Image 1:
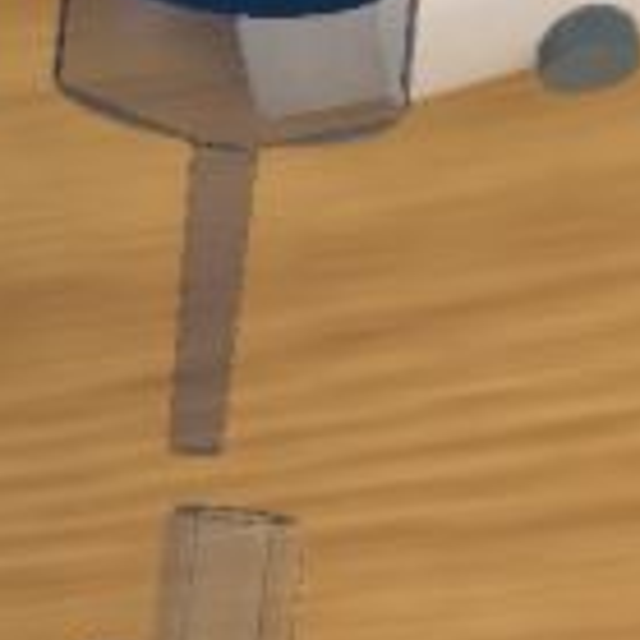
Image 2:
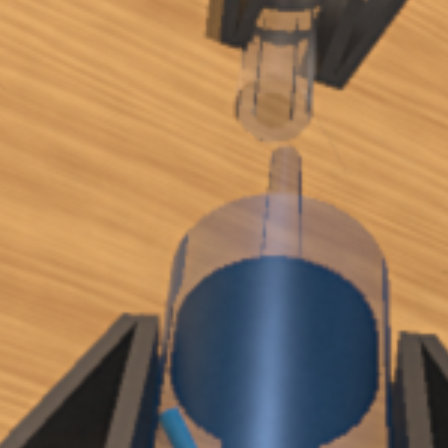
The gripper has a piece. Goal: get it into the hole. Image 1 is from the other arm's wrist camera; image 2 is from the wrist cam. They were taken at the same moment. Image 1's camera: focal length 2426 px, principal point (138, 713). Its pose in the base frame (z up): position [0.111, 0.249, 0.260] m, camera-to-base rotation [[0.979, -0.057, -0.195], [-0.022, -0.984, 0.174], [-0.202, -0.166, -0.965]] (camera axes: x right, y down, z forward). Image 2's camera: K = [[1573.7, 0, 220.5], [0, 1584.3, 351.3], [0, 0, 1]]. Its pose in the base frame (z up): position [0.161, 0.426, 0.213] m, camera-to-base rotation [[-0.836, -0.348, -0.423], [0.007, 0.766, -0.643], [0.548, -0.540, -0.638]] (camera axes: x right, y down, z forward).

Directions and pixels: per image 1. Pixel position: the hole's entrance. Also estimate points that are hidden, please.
(235, 515)

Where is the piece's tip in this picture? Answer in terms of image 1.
(194, 451)

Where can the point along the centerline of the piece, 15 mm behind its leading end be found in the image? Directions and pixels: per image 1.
(217, 218)

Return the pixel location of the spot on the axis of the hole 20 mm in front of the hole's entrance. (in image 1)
(273, 197)

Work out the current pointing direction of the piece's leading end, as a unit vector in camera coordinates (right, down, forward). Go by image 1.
[-0.10, 0.99, -0.05]

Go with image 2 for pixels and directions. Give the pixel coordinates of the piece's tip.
(286, 158)

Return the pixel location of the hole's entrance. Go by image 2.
(273, 110)

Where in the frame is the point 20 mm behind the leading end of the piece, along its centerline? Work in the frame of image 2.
(280, 265)

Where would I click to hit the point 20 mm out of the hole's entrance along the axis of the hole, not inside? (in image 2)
(264, 207)

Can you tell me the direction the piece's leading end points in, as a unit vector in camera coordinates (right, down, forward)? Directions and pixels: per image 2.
[0.06, -0.65, 0.75]

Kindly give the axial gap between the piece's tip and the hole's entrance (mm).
4.0

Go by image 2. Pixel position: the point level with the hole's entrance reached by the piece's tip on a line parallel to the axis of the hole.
(287, 139)

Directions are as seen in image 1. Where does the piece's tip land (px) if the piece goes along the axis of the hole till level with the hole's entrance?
(187, 514)

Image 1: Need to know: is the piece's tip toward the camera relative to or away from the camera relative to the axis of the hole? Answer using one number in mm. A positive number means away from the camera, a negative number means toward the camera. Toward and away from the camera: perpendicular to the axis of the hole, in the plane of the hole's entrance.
2.8

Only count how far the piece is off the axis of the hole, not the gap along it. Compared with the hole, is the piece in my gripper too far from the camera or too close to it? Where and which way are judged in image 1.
It's too far from the camera.

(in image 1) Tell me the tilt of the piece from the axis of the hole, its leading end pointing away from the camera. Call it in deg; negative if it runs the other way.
-2

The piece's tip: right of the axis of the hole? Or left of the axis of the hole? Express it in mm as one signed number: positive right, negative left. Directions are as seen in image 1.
-3.0

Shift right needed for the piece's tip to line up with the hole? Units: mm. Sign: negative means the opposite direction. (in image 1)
3.0
